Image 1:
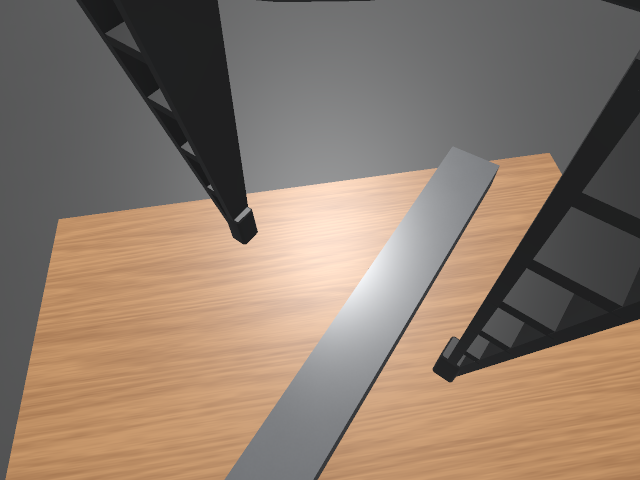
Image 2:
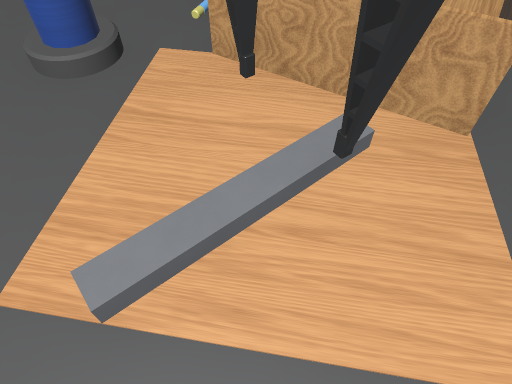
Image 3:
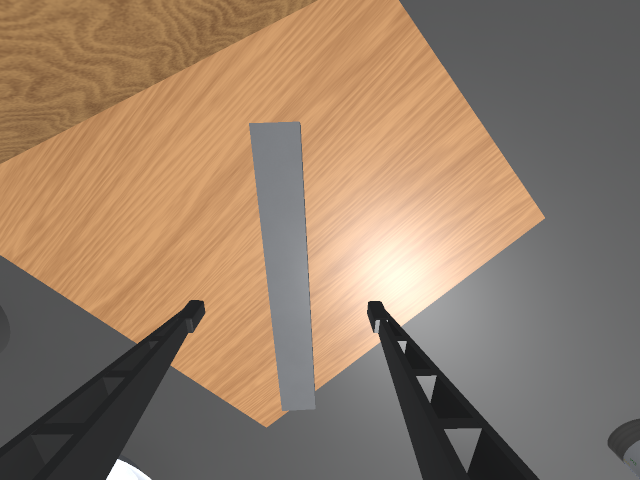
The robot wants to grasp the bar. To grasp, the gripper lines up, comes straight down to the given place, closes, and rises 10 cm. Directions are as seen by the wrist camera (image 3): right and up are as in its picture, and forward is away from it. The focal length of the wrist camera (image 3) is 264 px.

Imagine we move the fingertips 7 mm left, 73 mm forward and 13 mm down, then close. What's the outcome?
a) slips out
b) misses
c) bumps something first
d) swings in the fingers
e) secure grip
e
